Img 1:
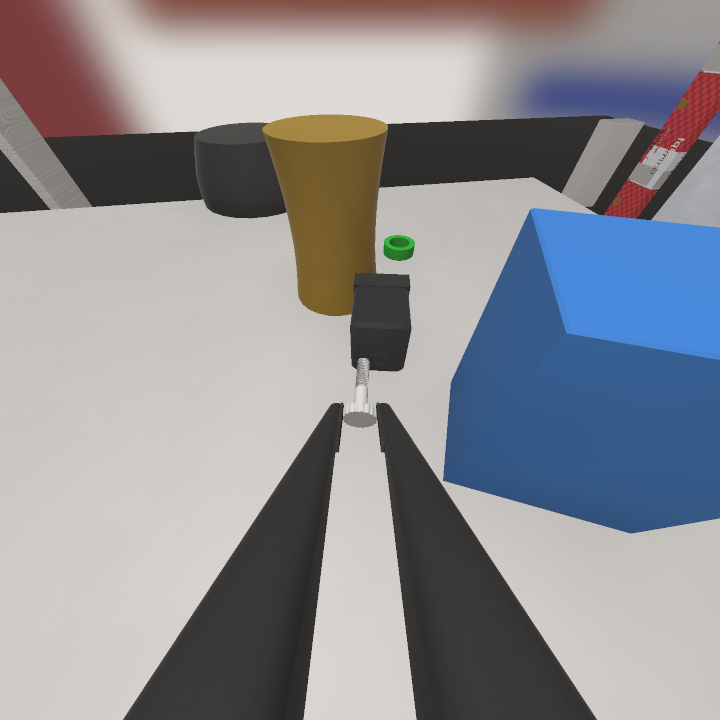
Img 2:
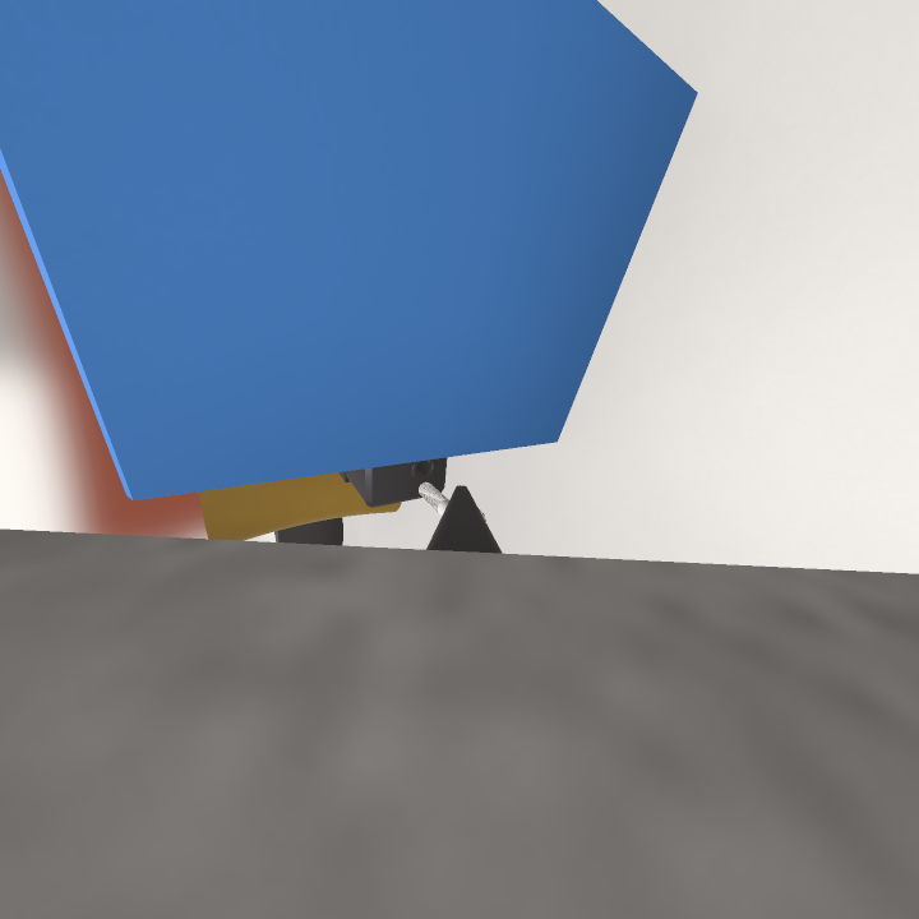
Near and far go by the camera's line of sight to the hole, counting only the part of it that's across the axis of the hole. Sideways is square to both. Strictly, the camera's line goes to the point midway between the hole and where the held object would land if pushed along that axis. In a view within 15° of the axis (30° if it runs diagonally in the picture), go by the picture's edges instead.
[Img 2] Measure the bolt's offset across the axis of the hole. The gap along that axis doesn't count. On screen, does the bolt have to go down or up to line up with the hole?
Up
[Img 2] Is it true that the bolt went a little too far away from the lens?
Yes
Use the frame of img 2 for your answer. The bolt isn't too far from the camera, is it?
Yes, it is.
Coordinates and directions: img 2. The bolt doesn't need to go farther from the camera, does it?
No, it doesn't.
